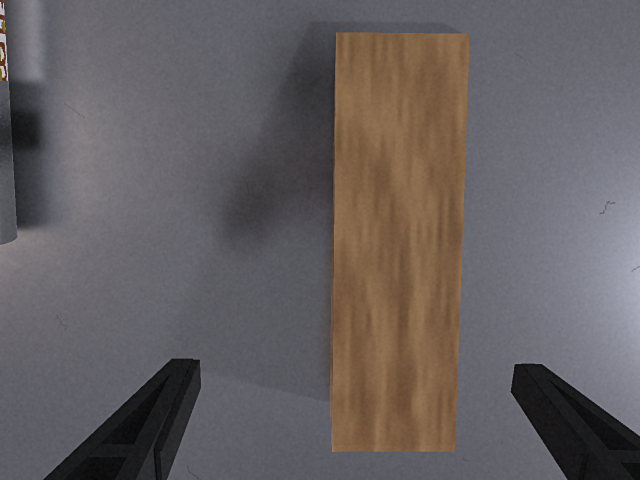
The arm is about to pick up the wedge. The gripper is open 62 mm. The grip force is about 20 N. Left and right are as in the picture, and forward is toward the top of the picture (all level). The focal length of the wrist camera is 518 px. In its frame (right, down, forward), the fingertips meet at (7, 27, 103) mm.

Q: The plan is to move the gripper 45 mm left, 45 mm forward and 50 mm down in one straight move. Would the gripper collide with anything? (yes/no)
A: yes
